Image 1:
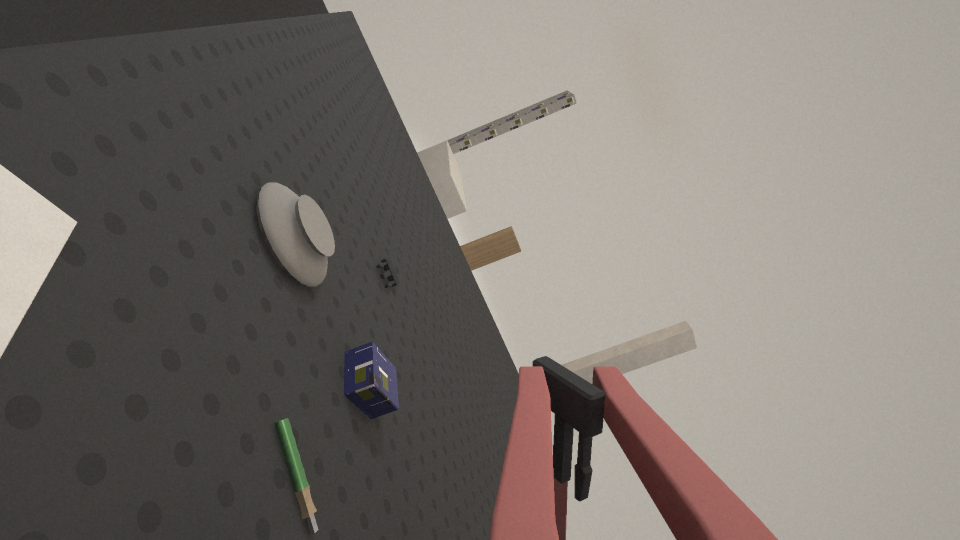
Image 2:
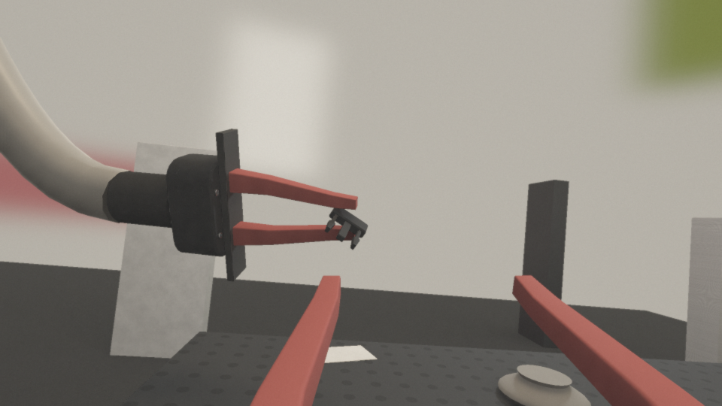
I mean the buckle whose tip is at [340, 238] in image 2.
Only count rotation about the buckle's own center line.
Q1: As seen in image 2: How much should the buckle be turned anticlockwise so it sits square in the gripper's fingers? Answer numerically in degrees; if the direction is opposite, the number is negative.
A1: +31

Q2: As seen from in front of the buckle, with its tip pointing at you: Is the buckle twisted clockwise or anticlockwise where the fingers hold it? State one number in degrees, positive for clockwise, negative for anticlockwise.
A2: +31
